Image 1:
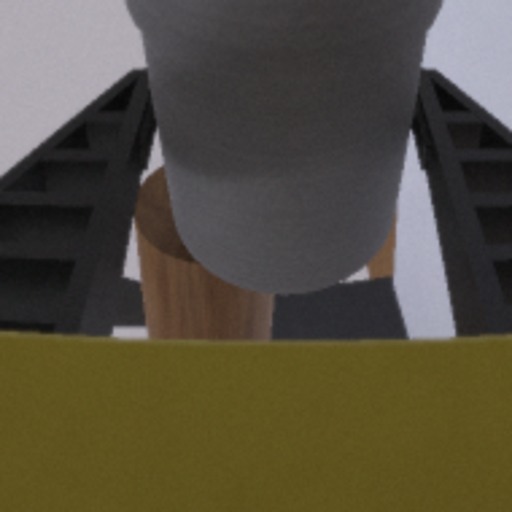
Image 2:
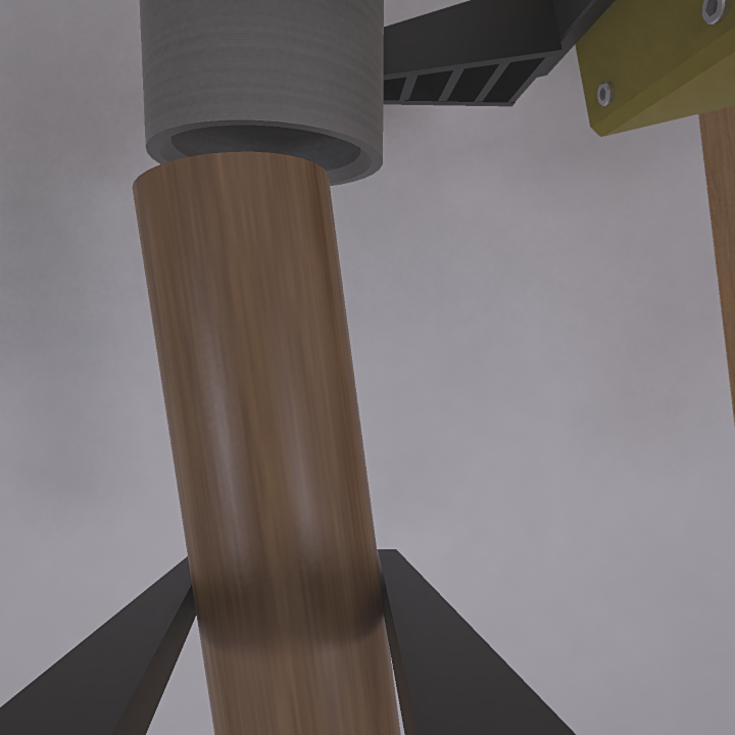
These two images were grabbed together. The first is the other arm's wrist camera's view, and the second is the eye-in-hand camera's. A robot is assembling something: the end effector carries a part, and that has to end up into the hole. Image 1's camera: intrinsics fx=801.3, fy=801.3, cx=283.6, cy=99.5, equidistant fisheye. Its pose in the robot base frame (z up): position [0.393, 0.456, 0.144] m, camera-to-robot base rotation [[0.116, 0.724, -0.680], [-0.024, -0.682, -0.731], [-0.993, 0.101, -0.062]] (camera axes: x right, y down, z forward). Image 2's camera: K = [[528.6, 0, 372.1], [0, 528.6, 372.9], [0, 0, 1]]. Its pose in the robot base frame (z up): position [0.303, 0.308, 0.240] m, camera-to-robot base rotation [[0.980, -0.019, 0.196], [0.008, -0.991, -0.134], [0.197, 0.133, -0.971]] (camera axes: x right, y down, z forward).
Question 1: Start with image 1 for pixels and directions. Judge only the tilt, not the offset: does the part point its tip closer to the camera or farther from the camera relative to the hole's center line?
Farther

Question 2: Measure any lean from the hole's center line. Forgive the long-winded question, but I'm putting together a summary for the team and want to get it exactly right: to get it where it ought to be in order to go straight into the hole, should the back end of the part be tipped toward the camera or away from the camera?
Away

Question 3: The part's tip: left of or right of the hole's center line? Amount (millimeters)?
Left, 14.9 mm

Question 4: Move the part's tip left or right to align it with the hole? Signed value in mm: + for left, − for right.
-14.9

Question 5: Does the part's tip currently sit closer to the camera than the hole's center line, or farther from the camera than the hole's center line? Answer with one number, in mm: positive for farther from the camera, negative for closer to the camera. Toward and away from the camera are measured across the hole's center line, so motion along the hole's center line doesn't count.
5.1

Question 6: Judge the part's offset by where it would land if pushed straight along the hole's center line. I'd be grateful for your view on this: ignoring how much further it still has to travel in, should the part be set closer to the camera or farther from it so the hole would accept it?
closer
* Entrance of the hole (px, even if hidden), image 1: (284, 196)
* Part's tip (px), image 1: (207, 205)
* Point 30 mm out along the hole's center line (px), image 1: (284, 277)
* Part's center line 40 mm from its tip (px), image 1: (208, 319)
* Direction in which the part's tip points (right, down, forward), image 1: [0.06, -0.77, -0.64]
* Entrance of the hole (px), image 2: (269, 161)
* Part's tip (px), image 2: (234, 187)
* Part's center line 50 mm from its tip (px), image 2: (278, 497)
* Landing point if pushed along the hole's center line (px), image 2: (233, 132)
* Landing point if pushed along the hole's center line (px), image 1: (204, 180)

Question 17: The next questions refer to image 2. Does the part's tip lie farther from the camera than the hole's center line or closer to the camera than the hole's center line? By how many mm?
Closer, 14.6 mm

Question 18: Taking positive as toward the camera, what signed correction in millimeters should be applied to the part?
-14.6 mm
